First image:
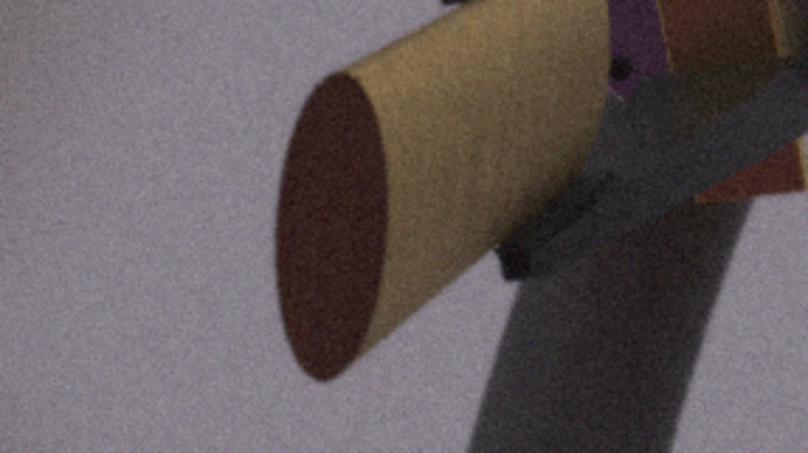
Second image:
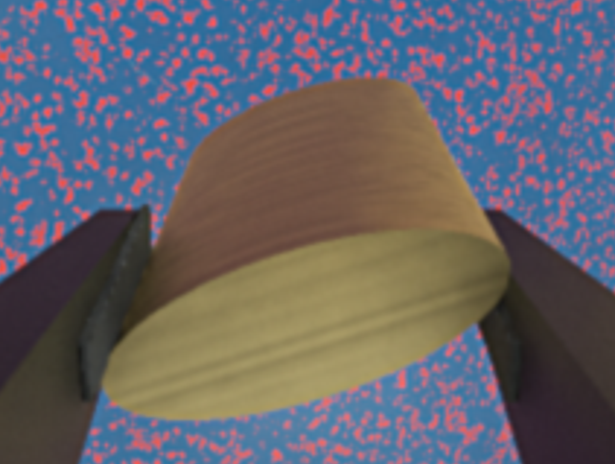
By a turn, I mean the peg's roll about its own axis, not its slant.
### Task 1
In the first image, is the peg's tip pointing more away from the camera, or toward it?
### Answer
Toward

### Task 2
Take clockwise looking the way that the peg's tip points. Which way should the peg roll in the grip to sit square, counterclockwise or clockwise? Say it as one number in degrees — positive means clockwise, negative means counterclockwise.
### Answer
19

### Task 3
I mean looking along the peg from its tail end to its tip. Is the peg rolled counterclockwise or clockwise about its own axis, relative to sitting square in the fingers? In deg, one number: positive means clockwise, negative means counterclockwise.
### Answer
-19
